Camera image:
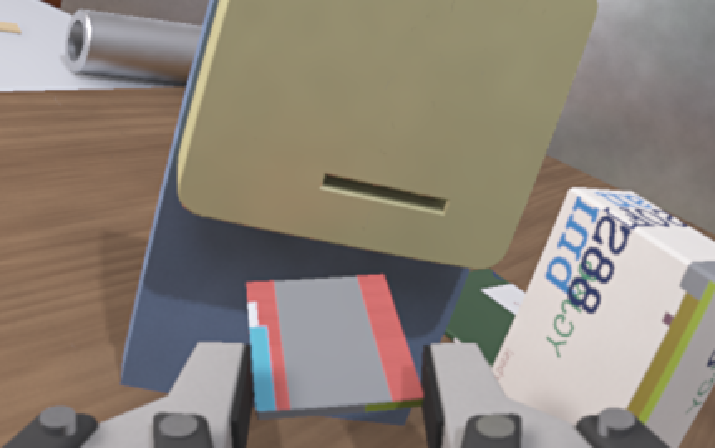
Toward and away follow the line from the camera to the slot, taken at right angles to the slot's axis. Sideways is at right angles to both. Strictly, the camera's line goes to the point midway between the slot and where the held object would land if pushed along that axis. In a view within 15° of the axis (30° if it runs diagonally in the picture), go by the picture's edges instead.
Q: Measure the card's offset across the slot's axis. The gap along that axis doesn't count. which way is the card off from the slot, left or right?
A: left
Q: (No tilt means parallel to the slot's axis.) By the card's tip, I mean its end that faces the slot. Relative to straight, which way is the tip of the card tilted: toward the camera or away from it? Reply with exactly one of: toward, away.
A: toward
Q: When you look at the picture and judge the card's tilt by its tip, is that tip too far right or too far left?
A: The tip is too far right.
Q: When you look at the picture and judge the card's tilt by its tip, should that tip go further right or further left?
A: The tip should go further left.
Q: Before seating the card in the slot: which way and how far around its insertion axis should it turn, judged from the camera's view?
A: clockwise 17°
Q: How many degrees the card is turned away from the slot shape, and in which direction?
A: 17° counterclockwise
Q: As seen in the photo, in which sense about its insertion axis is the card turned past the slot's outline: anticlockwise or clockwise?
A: anticlockwise
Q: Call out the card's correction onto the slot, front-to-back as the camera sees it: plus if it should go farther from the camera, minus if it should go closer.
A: -4.8 mm
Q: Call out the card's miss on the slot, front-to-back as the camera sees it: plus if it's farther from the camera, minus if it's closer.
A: +4.8 mm
